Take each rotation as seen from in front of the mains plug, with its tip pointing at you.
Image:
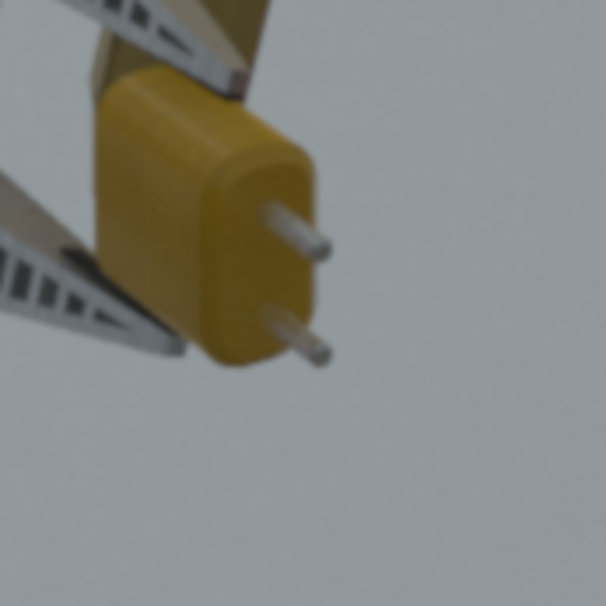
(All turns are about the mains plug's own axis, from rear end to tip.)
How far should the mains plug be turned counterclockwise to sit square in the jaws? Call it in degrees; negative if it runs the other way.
-16
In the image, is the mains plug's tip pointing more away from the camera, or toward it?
toward
